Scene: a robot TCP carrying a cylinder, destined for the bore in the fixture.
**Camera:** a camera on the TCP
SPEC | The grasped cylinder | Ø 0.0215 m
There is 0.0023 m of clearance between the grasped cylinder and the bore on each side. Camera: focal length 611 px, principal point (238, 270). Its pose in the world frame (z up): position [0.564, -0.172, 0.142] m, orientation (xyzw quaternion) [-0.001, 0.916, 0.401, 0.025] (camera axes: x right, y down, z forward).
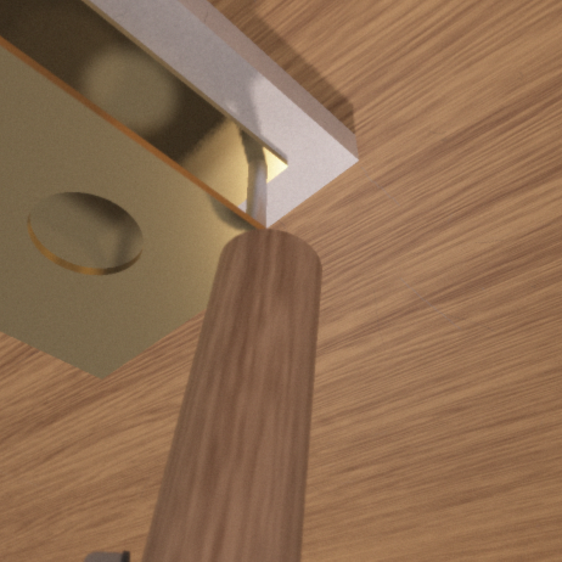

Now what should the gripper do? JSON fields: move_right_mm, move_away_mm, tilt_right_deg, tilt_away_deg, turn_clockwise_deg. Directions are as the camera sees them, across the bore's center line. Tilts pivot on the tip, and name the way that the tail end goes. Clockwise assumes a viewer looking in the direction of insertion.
{"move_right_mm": -40.3, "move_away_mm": 10.9, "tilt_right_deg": 7, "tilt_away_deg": 2, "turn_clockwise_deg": 0}

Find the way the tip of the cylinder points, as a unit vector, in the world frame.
[-0.10, 0.07, -0.99]

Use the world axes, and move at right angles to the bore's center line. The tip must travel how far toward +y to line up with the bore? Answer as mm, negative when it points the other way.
+2.4

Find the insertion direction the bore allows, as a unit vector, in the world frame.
[0.00, 0.00, -1.00]

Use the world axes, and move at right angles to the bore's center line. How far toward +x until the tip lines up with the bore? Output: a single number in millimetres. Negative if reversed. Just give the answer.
+41.7

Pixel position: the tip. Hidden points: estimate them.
(271, 262)

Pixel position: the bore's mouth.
(86, 236)

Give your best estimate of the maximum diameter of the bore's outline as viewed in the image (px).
119 px

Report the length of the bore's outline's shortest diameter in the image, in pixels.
79 px

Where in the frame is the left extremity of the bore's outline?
(27, 226)

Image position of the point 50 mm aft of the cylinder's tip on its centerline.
(234, 486)

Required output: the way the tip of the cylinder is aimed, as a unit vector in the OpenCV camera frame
[0.15, -0.68, 0.72]

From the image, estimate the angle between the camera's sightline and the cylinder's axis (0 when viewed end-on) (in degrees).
43°

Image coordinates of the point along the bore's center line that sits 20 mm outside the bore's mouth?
(64, 305)

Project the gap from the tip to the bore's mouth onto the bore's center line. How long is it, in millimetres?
9.1 mm

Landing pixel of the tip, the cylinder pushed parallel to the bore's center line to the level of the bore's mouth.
(271, 232)

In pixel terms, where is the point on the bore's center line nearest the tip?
(76, 266)

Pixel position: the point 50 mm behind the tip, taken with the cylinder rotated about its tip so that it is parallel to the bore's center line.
(268, 498)
